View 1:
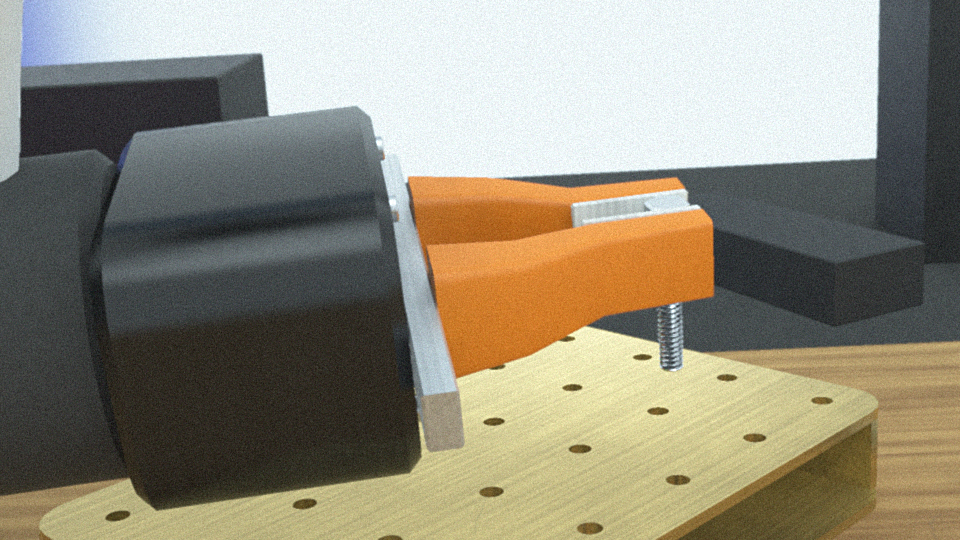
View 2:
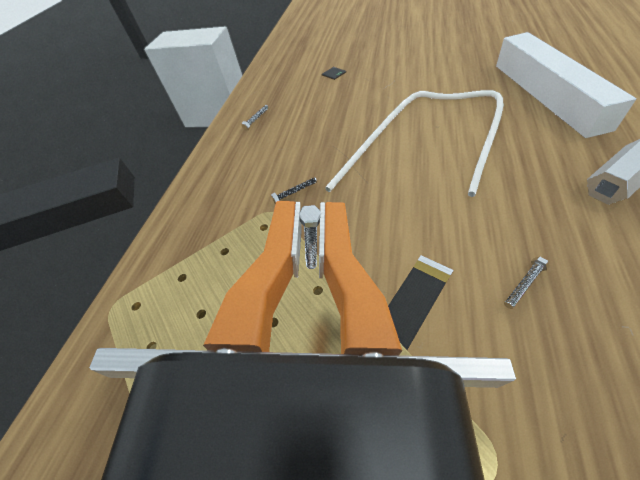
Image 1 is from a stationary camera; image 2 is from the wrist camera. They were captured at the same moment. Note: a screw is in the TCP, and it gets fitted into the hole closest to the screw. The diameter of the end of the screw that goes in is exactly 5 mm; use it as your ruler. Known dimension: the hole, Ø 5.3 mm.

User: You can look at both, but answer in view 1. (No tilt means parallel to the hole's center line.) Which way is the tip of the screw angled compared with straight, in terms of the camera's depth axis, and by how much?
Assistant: Away from the camera, 9°

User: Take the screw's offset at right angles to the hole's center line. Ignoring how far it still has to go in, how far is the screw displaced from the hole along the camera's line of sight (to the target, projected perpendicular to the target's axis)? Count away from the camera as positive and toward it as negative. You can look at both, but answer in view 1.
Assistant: -1.0 mm

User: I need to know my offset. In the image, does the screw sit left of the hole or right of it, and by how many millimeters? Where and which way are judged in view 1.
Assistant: Left of it, 0.8 mm

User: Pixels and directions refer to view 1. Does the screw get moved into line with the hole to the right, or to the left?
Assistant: right
